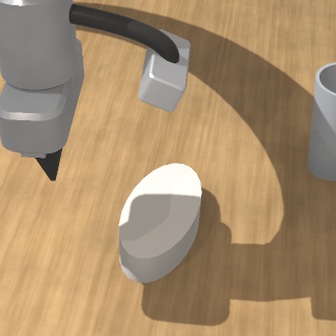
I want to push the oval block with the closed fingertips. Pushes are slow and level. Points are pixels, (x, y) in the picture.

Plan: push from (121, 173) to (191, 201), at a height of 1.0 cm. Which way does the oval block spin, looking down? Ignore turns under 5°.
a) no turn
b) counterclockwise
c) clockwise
c
